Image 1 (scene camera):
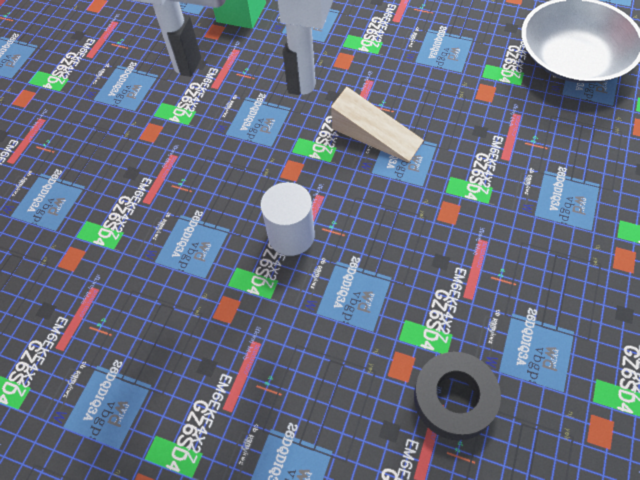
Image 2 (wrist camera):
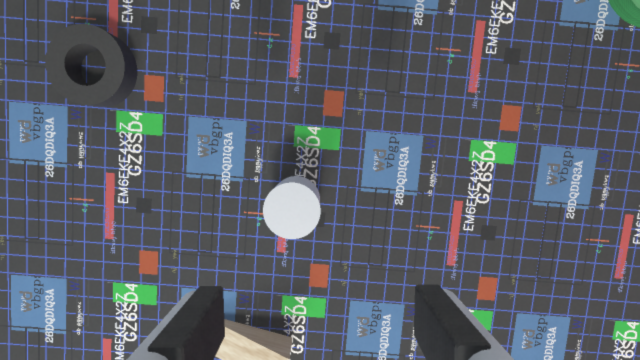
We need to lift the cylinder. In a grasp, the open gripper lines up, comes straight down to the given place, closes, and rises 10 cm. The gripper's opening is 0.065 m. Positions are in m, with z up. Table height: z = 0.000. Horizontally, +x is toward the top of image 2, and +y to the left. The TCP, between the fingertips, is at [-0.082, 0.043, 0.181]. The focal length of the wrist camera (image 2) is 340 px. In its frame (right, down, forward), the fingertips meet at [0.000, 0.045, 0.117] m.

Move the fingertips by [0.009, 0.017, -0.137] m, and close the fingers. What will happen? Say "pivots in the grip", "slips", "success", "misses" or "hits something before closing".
success
